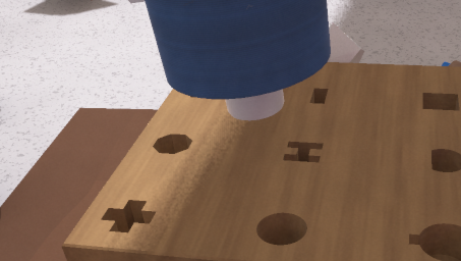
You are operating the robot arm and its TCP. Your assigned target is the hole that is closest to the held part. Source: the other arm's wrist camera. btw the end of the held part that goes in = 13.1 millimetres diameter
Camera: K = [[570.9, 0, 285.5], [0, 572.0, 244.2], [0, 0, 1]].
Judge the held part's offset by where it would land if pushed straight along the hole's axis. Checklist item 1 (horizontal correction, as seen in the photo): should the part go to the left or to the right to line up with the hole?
Right
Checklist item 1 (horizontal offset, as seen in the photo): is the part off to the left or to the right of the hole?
Left
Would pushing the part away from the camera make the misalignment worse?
Yes
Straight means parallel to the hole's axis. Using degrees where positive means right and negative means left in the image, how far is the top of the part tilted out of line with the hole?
-5°
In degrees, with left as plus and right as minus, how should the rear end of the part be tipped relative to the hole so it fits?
-5°
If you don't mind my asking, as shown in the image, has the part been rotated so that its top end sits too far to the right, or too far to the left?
Its top end sits 5° too far to the left.
